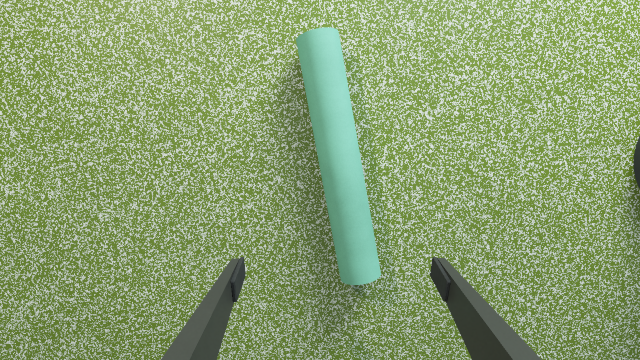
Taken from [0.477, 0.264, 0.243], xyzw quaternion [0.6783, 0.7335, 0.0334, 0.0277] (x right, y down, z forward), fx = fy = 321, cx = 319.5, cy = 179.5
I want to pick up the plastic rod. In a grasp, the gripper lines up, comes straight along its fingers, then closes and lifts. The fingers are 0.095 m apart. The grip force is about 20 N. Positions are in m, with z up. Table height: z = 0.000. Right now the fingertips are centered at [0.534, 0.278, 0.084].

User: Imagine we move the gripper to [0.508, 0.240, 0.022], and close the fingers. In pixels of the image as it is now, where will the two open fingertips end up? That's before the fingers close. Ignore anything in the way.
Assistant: [212, 193] and [349, 193]

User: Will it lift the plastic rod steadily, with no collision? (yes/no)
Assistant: no

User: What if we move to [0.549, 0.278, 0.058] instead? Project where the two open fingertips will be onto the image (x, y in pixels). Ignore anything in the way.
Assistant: [253, 275] and [413, 274]

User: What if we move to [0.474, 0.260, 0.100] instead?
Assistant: [202, 145] and [416, 144]

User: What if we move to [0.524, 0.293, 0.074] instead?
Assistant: [277, 244] and [454, 244]

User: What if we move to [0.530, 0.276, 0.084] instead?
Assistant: [241, 258] and [427, 258]
